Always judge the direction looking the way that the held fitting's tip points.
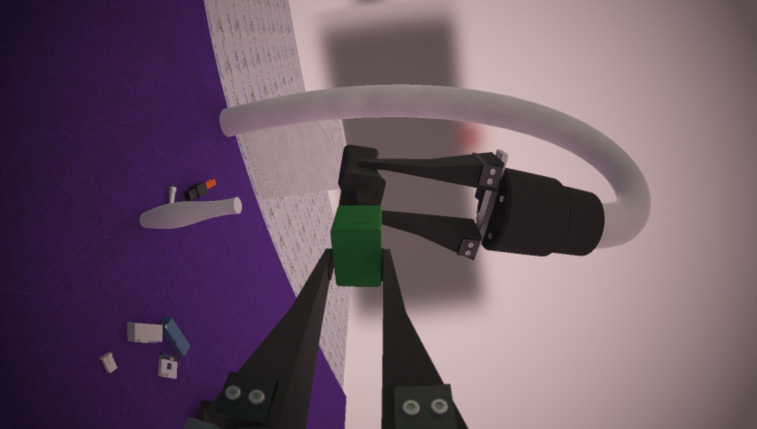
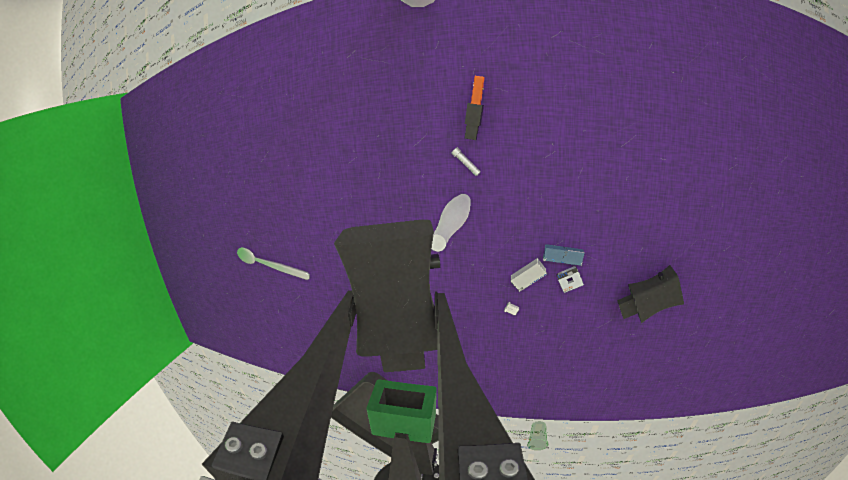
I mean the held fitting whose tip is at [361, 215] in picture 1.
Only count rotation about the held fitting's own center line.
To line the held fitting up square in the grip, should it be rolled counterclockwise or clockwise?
Clockwise
